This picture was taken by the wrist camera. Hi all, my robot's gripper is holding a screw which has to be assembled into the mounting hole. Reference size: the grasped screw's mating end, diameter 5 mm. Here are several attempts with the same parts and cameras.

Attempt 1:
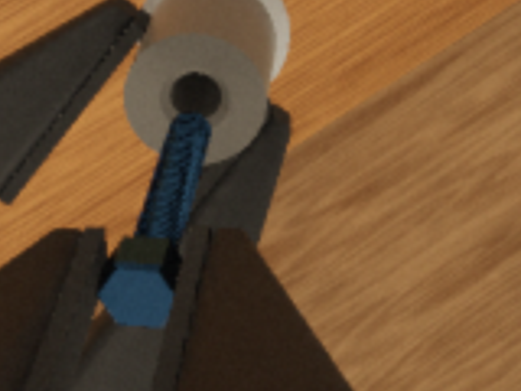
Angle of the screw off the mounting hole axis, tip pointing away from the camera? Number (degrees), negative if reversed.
-9
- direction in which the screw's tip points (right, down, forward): [0.04, -0.46, 0.89]

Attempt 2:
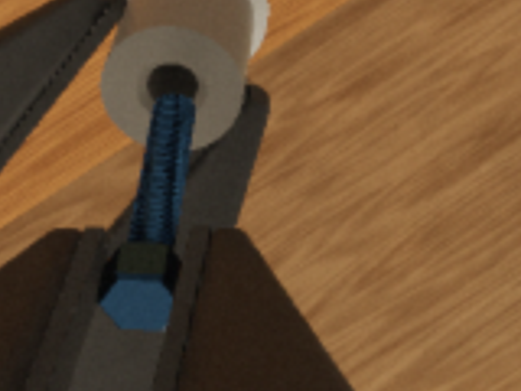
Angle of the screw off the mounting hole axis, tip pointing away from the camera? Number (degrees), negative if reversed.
-10
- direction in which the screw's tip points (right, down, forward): [-0.02, -0.56, 0.83]

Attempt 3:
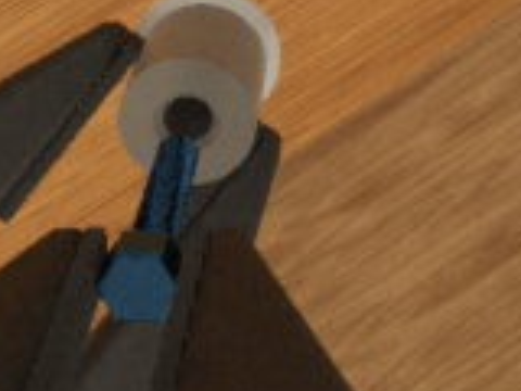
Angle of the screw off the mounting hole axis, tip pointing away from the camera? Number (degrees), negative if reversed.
0
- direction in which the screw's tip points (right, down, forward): [-0.02, -0.33, 0.94]

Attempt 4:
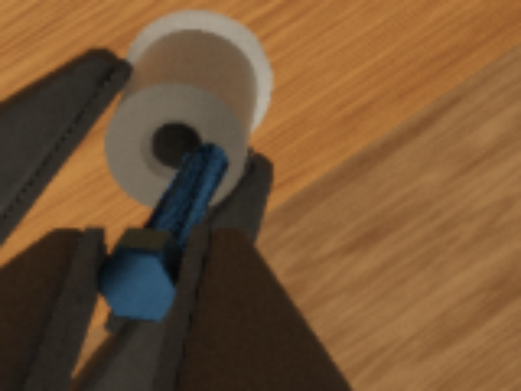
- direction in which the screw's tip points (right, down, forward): [0.11, -0.28, 0.95]

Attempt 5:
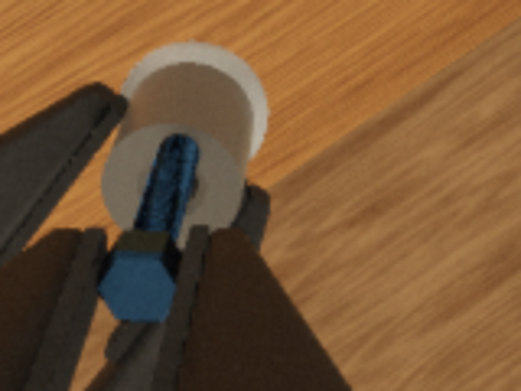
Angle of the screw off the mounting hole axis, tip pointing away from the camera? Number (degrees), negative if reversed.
0
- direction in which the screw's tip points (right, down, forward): [-0.01, -0.33, 0.94]
